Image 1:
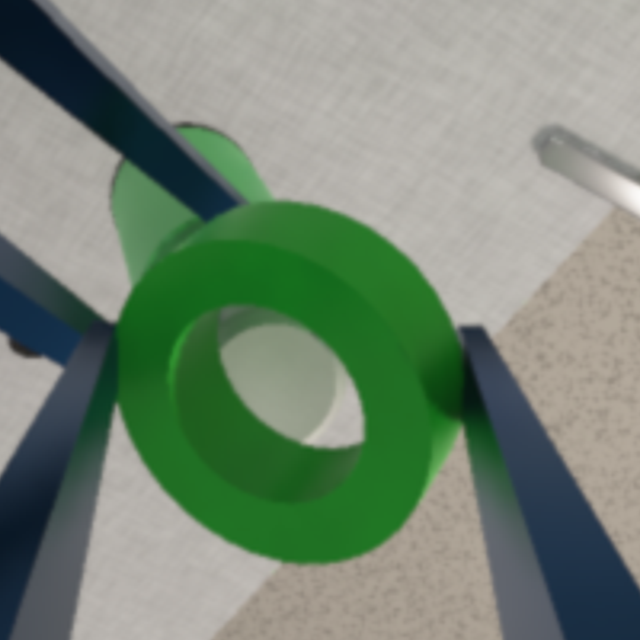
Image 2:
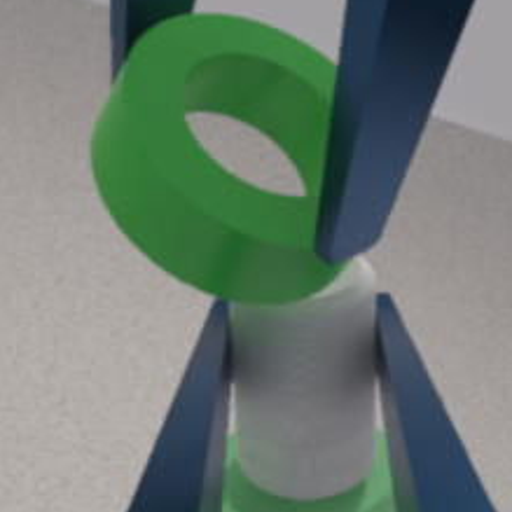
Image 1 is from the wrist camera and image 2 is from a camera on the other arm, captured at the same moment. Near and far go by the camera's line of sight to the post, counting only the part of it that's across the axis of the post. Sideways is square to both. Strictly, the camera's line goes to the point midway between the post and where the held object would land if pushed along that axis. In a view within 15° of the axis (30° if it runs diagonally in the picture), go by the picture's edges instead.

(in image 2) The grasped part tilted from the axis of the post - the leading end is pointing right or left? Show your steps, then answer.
Leading end at [228, 179]
10 mm back along its center line: [259, 133]
If it were straight, that would be at [225, 111]
The difference has a component of 33.7 px right
At about 7.45 px/mm, that's 33.7 / 7.45 = 4.5 mm
Its tail end leans asin(4.5 / 10) = 27° that way, so its leading end points left
=> left
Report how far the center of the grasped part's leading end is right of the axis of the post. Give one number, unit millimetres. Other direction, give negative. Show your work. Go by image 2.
Leading end at [228, 179], post at [301, 266]
Gap along the axis ≈ 17.7 mm
Pushed straight on, it lands at [234, 293]
Its miss has a component of 67.6 px left
Scale that way ≈ 6.82 px/mm
Offset = 67.6 / 6.82 = 9.9 mm
=> -9.9
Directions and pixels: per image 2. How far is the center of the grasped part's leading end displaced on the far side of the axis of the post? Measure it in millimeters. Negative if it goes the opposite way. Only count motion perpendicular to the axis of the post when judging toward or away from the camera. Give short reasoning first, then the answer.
Image 2: leading end at [228, 179], post at [301, 266]
Image 1: leading end at [307, 355], post at [270, 388]
Let g be the gap along the axis, d the offset away from image 2's camera, and s the offset to the right in image 2
s ≈ -9.9 mm
In image 2 it looks 12.1 mm out along the axis: 0.88 g + 0.48 d + 0.02 s = 12.1
In image 1 it looks -1.7 mm out along the axis: 0.44 g + 0.8 d + 0.41 s = -1.7
Solving: g = 17.7 mm, d = -6.8 mm
=> -6.8
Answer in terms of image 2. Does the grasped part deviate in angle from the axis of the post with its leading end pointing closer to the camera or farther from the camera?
farther
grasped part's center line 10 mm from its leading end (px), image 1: [272, 394]
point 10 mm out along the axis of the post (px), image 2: [299, 205]
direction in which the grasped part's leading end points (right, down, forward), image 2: [-0.45, 0.69, 0.57]
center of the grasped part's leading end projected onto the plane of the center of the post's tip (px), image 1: [279, 303]
